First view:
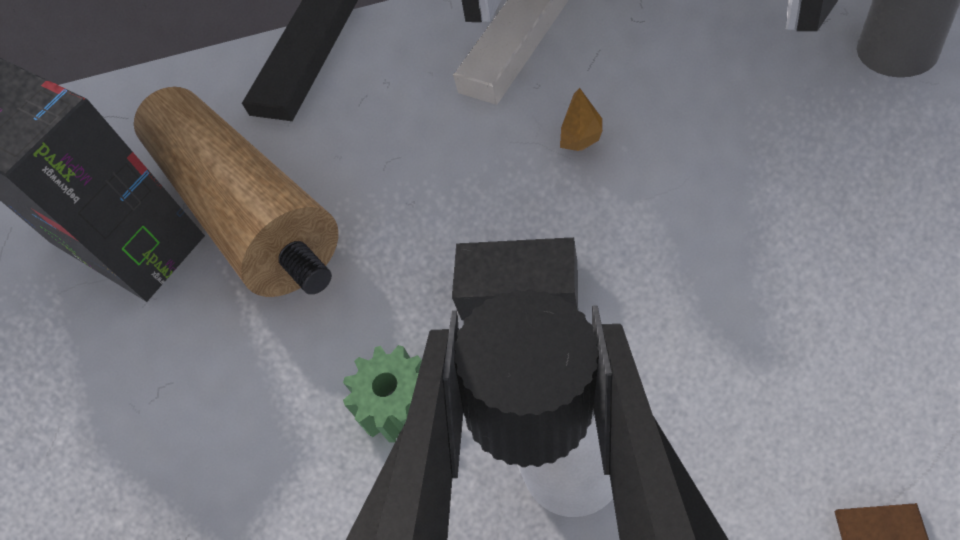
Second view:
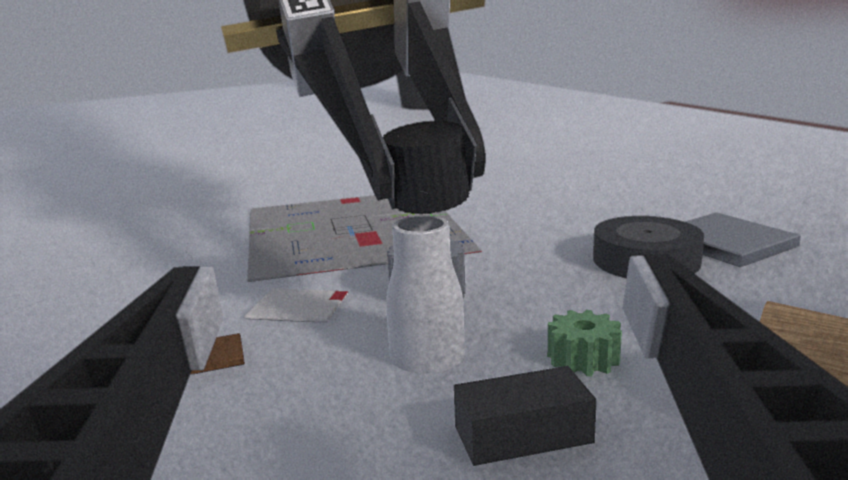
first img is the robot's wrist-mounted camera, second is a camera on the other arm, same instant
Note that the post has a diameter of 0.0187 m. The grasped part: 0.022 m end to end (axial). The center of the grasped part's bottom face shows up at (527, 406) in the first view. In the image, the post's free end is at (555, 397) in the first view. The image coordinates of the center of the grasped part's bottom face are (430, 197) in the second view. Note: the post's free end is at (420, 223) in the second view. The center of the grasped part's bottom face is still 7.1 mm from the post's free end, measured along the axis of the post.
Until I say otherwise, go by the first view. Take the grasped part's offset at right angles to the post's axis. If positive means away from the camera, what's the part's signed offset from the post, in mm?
-3.0 mm
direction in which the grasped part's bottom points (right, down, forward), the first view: [0.07, 0.59, 0.80]
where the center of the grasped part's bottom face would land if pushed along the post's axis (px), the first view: (532, 418)
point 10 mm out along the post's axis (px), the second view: (419, 194)
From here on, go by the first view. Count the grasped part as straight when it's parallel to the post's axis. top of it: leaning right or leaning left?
right
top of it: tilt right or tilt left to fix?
left
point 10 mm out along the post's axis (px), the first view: (550, 378)
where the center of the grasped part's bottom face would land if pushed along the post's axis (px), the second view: (431, 218)
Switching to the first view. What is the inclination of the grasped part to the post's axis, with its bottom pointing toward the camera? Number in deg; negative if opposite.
4
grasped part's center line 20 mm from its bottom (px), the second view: (423, 140)
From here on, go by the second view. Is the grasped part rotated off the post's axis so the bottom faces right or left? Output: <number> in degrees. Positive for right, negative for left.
5
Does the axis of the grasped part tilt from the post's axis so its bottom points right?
yes
